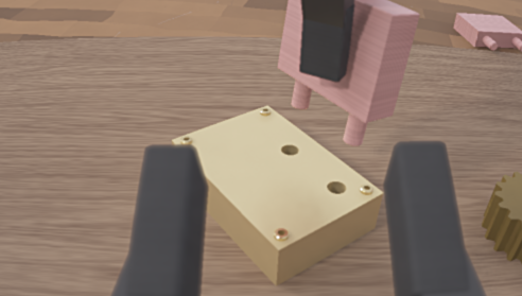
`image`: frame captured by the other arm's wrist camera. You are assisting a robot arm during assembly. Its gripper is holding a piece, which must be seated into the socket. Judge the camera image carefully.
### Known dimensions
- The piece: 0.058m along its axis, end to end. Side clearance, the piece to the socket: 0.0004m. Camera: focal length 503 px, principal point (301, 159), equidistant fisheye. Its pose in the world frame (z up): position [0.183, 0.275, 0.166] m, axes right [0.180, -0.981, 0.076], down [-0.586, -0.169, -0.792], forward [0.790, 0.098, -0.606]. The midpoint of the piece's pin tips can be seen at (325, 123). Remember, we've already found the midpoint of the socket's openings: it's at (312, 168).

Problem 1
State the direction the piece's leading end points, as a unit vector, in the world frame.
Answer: [-0.11, 0.07, -0.99]
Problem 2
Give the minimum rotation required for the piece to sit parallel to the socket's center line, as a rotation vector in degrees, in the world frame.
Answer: [-4, -6, 0]
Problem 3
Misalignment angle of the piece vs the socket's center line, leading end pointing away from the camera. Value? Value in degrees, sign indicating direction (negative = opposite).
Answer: -6
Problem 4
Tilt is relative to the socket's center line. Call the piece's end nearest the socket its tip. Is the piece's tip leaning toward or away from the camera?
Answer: It's leaning toward the camera.
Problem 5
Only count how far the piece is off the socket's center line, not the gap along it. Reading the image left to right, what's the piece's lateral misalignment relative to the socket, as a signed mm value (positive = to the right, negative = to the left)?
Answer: +3.2 mm
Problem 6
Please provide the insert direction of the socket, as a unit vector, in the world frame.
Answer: [0.00, 0.00, -1.00]
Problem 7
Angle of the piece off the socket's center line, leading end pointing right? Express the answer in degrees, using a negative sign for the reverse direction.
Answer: -5
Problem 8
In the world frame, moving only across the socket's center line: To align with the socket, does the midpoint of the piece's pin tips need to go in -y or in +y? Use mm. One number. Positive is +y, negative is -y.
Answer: 3.5
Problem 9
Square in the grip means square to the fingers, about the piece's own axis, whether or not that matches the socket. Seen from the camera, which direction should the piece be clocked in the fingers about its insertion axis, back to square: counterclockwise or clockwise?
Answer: counterclockwise
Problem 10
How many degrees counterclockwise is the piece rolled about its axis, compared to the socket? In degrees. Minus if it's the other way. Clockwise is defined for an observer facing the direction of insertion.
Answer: 0
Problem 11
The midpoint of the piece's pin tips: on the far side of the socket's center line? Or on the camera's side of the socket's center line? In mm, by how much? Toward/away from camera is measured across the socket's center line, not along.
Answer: Camera's side, 3.7 mm
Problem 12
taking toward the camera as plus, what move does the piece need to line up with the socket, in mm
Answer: -3.7 mm
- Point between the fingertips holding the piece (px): (339, 57)
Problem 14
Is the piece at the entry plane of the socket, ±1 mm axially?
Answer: No
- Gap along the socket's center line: 27.7 mm
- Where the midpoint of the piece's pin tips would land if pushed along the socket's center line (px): (318, 173)
